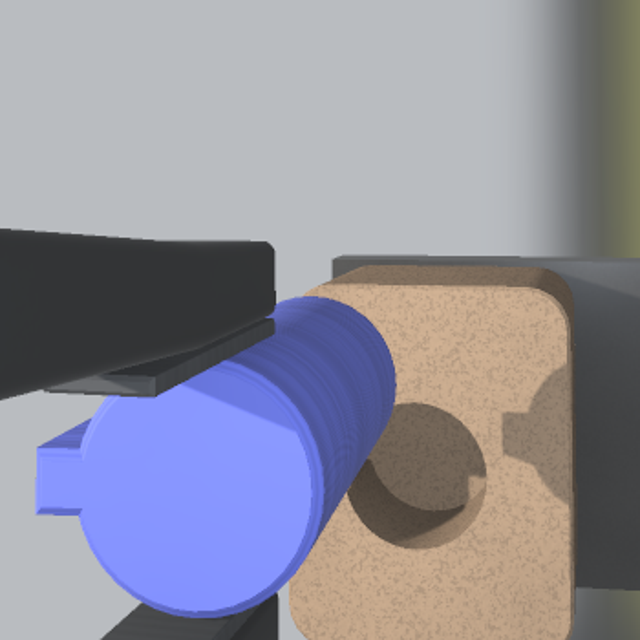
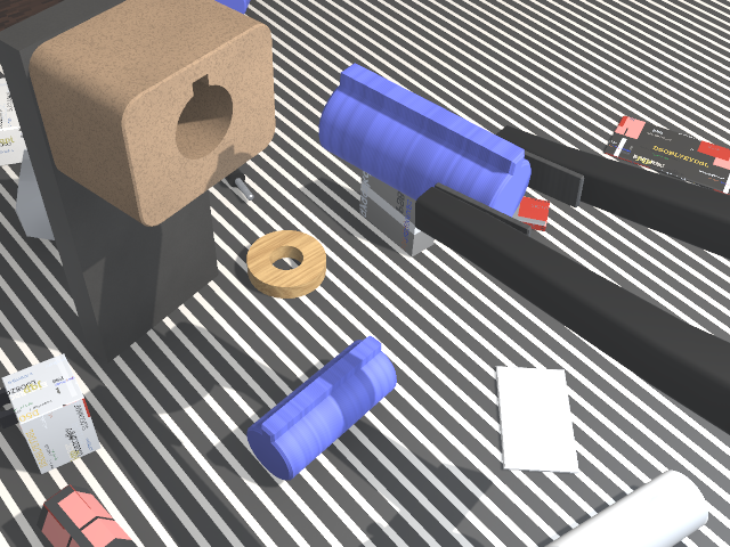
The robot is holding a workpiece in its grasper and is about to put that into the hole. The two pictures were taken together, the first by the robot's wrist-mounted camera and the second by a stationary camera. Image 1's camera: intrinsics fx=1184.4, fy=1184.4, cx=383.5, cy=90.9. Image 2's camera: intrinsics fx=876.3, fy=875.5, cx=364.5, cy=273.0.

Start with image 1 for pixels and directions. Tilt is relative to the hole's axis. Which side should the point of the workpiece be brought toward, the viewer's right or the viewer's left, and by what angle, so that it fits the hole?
The viewer's right, 2°

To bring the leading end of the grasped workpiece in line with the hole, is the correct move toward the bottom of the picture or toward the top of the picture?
down

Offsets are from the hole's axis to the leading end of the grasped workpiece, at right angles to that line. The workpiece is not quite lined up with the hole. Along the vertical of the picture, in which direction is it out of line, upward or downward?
Upward
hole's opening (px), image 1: (414, 475)
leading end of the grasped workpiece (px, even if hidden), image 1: (312, 381)
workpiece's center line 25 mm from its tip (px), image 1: (280, 410)
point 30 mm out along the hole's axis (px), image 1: (390, 519)
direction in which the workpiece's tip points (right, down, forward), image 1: [0.13, 0.07, 0.99]
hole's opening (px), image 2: (205, 122)
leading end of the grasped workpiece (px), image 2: (342, 111)
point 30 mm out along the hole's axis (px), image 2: (266, 156)
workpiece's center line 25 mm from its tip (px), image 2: (399, 142)
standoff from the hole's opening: 43.0 mm
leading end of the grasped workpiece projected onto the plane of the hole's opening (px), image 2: (252, 66)
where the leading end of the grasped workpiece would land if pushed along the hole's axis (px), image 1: (360, 343)

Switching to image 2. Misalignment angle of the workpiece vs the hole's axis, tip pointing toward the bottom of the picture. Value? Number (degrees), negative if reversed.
-1

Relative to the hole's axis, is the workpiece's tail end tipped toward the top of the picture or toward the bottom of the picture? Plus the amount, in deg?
1° down
